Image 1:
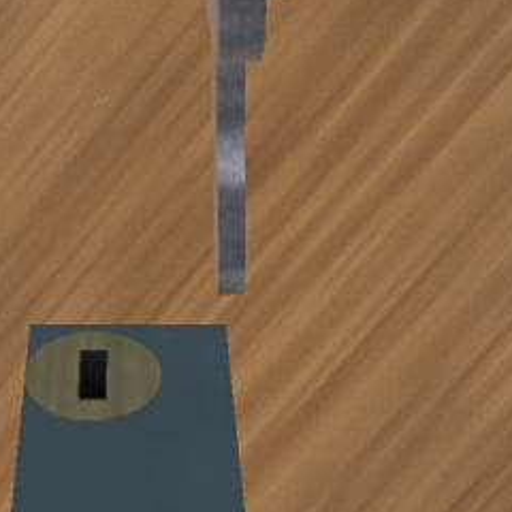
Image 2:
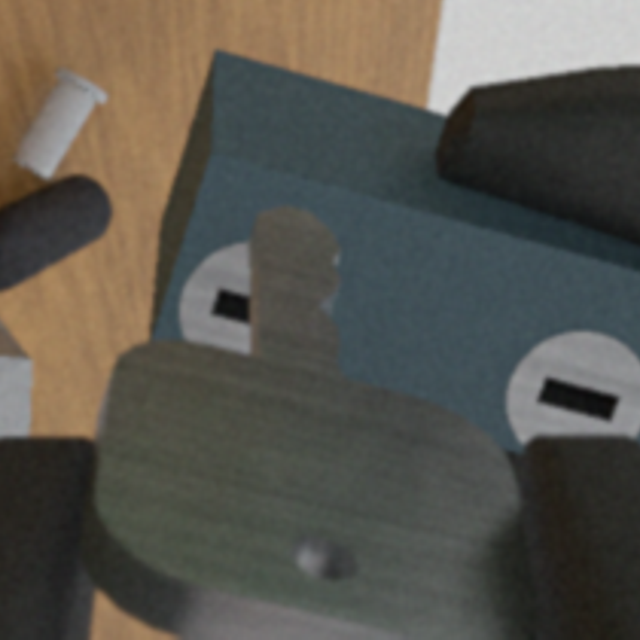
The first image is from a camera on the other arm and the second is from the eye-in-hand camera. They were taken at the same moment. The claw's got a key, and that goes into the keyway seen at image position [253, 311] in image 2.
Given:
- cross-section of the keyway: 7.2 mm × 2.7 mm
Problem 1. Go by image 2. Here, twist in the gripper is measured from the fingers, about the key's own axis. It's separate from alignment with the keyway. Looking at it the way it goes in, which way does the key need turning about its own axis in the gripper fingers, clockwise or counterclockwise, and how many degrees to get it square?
17° counterclockwise

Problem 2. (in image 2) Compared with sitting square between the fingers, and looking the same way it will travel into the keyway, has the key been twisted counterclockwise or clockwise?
clockwise

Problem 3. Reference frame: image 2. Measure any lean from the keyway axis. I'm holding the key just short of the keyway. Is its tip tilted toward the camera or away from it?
Toward the camera.

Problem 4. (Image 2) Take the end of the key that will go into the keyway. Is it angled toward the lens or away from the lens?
Toward the lens

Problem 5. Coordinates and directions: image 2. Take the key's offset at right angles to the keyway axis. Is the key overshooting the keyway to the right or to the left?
right

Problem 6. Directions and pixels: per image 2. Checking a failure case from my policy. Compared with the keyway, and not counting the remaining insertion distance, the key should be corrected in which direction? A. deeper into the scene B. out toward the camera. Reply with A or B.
A
